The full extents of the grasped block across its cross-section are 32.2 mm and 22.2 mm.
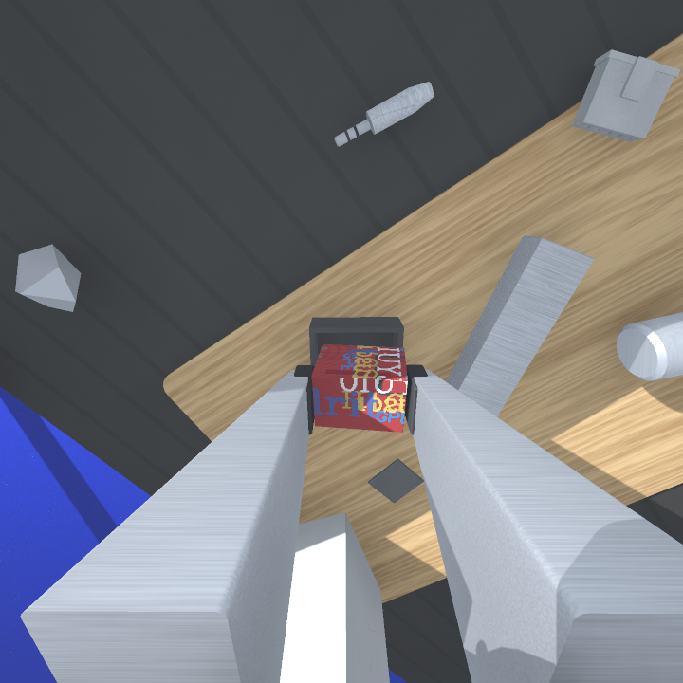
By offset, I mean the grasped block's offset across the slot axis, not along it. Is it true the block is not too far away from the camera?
No
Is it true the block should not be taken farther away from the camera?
Yes
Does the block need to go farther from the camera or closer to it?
Closer to the camera, by 1 mm.
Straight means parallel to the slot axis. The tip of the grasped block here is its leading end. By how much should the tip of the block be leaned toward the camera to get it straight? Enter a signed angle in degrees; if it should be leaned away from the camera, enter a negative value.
-6.3°
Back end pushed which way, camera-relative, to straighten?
Toward the camera.
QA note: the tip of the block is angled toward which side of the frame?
Right
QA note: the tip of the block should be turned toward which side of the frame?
Left
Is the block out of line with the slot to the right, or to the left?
right
